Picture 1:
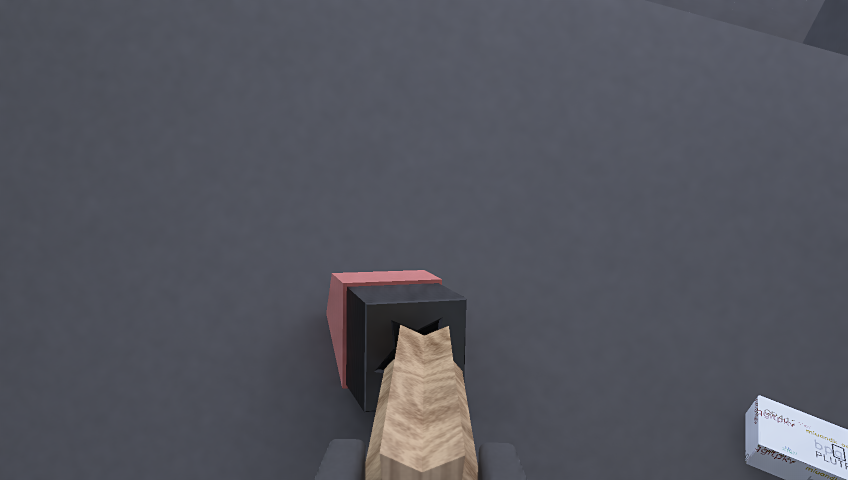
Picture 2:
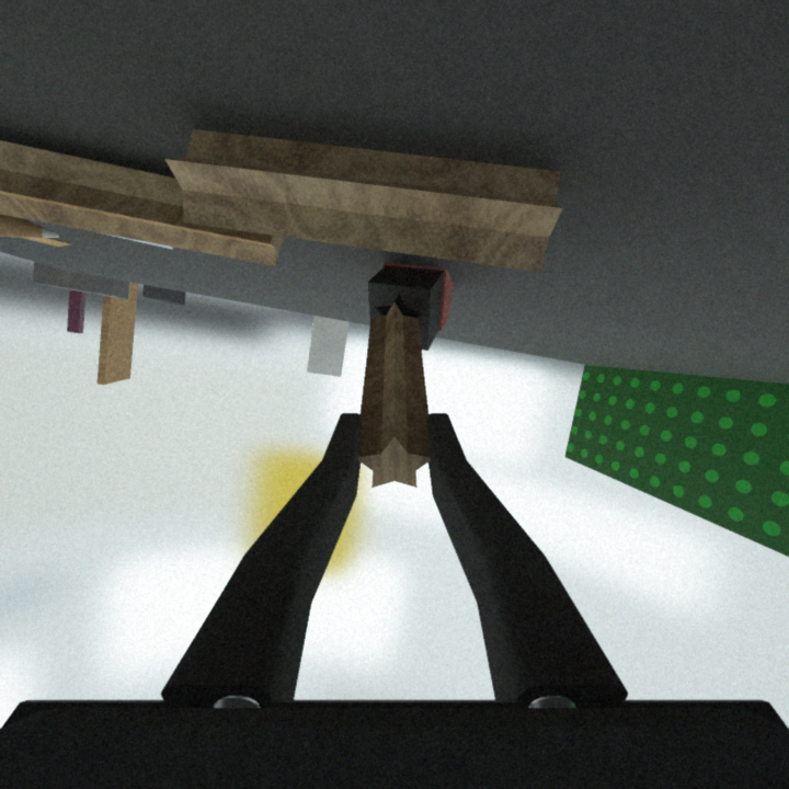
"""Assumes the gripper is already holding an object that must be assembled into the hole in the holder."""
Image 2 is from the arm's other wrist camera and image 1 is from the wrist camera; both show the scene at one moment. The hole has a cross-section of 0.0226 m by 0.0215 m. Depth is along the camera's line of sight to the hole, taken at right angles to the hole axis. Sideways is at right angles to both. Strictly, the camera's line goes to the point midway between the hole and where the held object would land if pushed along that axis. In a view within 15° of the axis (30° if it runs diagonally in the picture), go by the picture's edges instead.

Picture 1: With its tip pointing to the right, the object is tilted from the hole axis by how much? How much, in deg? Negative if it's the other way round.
+18

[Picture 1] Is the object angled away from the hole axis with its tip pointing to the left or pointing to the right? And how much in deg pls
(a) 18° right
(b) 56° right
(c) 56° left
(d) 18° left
a

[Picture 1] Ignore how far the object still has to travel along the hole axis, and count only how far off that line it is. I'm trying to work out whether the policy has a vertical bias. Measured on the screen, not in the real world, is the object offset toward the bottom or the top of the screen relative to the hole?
Top

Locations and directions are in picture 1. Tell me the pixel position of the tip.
[423, 357]

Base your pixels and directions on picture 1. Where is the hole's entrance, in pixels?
[416, 354]

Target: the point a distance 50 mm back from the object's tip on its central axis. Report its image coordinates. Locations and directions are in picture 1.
[422, 423]

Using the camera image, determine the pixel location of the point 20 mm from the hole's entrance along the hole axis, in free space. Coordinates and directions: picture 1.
[438, 375]

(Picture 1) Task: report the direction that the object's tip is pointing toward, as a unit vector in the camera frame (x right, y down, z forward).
[0.00, -0.11, 0.99]

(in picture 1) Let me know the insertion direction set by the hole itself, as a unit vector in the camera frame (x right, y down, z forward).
[-0.32, -0.12, 0.94]

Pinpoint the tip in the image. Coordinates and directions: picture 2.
[394, 325]

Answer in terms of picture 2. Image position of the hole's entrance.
[398, 317]

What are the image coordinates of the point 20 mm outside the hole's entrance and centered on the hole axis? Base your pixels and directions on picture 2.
[385, 336]

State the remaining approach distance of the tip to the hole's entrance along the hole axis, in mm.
6.7 mm

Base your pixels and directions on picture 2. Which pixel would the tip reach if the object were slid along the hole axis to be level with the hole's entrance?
[398, 319]

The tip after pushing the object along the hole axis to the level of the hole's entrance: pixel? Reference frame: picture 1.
[416, 351]
